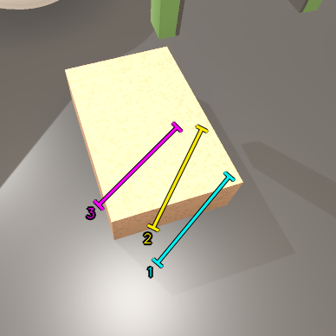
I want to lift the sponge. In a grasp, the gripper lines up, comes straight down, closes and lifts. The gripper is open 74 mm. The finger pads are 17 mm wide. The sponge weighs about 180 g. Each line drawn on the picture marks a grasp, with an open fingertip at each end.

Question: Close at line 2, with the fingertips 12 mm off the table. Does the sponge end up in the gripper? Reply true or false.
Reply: false
